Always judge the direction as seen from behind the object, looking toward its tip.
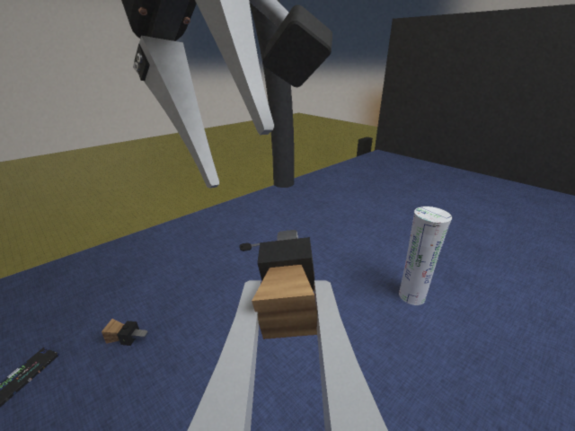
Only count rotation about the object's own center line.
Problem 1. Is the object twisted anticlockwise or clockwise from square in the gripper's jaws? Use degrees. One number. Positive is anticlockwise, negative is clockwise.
8
